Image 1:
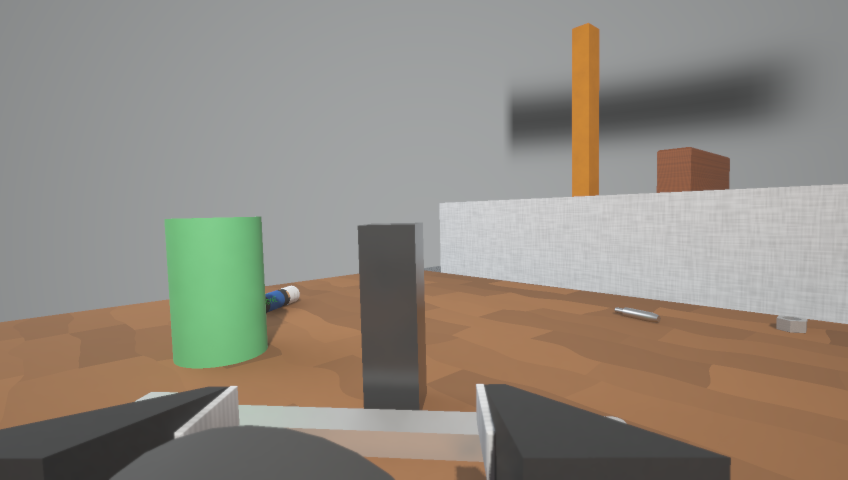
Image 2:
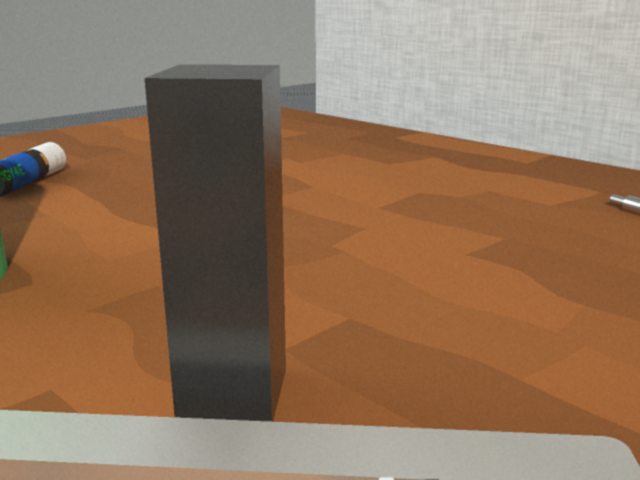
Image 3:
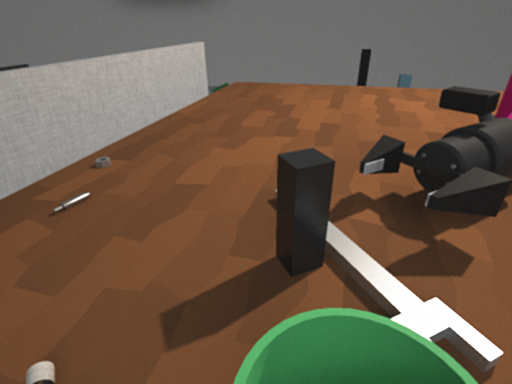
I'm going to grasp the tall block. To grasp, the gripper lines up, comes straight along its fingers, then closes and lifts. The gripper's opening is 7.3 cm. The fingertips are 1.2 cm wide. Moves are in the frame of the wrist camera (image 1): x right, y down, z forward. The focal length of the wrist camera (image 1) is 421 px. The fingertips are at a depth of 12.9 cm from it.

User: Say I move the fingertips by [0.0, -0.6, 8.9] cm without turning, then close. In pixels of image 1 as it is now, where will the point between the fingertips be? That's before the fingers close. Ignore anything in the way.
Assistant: [384, 324]

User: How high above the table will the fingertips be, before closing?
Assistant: 5.3 cm

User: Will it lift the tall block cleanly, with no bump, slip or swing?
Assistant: No.
